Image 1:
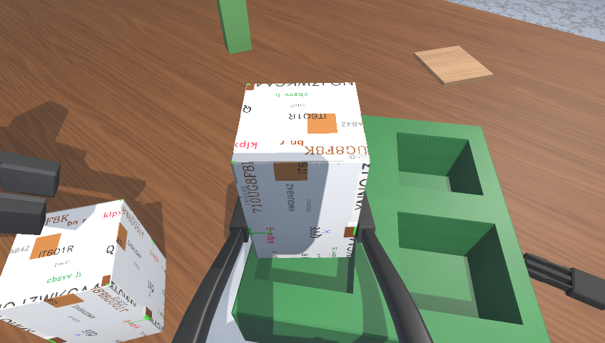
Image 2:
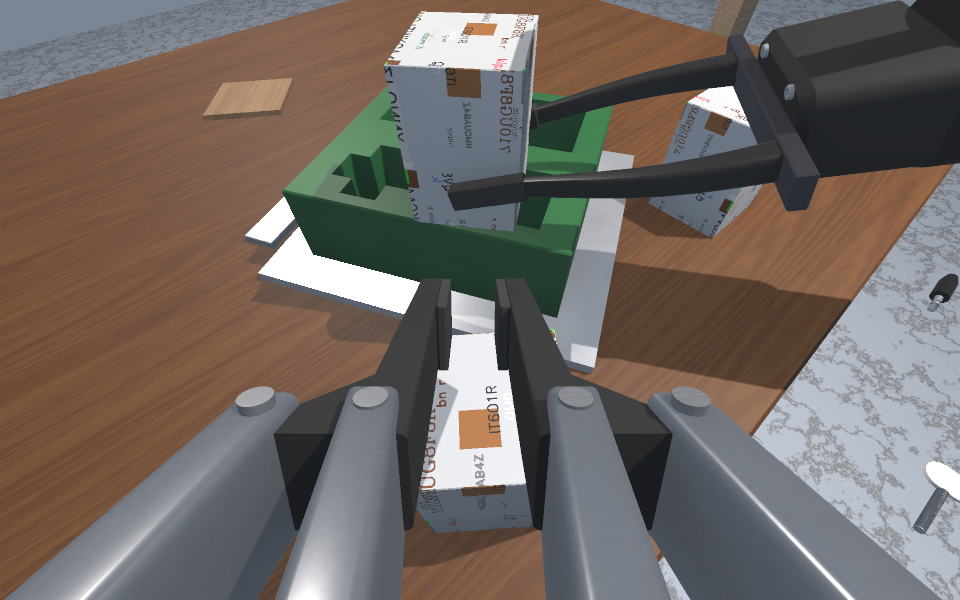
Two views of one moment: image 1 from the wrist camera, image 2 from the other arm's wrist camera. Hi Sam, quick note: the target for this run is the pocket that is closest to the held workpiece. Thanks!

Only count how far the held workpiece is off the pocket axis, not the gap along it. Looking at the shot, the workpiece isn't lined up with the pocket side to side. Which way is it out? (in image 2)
Left

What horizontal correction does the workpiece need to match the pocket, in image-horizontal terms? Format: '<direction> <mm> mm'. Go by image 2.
right 15.2 mm

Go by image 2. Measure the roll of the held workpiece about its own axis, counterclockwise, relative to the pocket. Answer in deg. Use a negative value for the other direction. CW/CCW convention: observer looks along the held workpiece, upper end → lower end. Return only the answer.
9

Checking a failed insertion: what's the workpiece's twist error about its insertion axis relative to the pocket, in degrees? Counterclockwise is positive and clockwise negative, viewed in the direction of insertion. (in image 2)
9°

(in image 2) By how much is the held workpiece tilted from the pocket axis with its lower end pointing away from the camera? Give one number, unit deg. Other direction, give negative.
1

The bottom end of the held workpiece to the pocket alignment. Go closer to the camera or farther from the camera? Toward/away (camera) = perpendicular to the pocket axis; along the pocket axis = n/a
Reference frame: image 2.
farther

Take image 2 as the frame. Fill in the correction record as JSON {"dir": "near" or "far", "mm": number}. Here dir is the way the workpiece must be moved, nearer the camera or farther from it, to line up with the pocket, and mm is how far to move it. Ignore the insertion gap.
{"dir": "far", "mm": 1.1}

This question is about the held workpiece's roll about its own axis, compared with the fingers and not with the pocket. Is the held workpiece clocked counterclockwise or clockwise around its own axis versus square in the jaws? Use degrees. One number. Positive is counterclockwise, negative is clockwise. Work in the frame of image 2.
0

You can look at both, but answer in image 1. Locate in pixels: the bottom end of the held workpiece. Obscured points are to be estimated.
(303, 217)

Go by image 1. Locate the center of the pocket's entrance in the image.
(309, 241)

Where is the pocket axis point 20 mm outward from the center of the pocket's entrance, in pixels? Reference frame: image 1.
(310, 222)

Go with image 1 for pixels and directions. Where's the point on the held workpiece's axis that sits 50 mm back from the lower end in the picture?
(301, 160)

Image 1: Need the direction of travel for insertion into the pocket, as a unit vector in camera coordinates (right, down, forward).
[0.00, 0.66, 0.75]

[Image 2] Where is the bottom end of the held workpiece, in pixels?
(473, 194)

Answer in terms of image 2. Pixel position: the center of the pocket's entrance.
(501, 194)

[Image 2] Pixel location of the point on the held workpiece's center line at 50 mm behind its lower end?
(469, 103)

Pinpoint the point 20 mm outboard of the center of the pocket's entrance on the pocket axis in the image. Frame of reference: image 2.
(502, 162)

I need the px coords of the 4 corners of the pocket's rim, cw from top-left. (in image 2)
(472, 160), (559, 175), (536, 237), (438, 215)

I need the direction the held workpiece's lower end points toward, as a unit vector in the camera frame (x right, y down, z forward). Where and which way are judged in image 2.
[0.04, 0.60, 0.80]

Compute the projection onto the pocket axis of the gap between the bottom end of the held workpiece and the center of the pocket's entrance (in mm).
1.5 mm

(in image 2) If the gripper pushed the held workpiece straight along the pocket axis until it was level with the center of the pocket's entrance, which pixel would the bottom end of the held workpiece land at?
(473, 196)

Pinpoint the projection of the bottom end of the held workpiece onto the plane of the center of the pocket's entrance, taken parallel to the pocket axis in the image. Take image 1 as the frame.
(303, 219)
